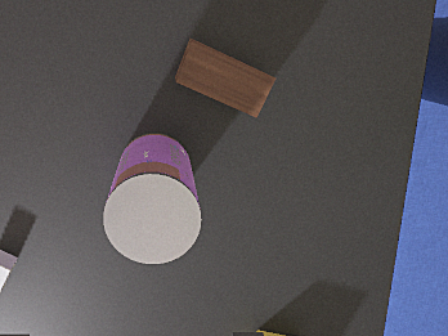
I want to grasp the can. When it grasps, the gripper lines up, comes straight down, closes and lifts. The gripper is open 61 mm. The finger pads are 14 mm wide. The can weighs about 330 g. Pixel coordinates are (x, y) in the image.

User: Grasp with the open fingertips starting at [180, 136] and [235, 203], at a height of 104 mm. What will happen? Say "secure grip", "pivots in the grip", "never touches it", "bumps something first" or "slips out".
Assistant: never touches it
